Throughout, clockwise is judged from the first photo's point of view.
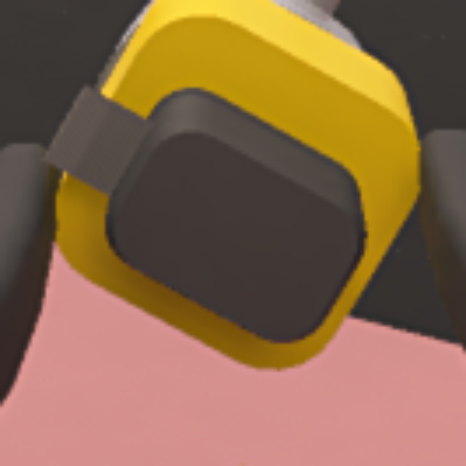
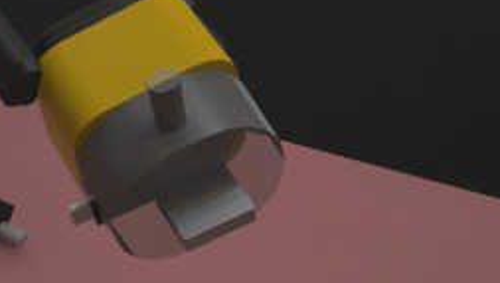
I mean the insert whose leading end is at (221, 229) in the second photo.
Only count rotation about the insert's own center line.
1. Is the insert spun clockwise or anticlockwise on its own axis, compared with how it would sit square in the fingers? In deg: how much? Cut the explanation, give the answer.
clockwise, 31°
